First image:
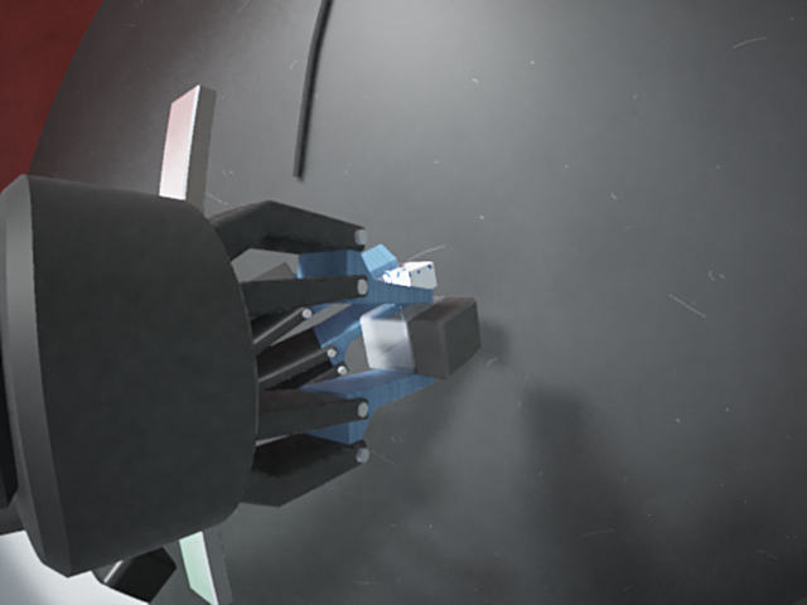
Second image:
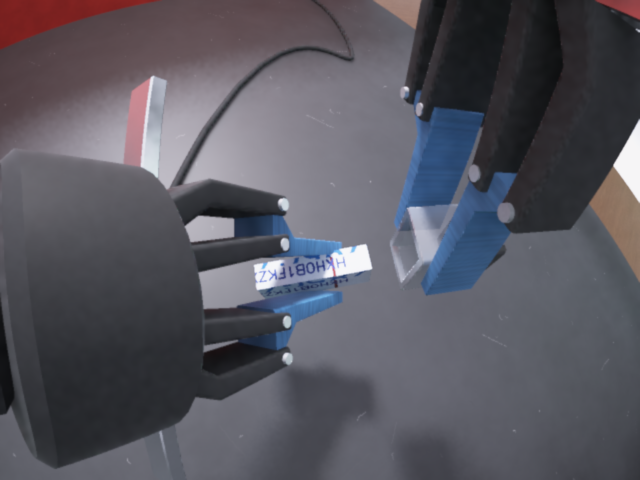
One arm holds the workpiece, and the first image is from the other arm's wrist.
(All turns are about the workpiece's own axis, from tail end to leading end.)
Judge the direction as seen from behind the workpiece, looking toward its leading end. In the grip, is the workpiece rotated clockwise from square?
no
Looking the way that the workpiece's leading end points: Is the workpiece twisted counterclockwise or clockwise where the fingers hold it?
counterclockwise
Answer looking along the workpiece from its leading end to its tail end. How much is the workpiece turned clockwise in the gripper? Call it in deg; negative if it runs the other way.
+24
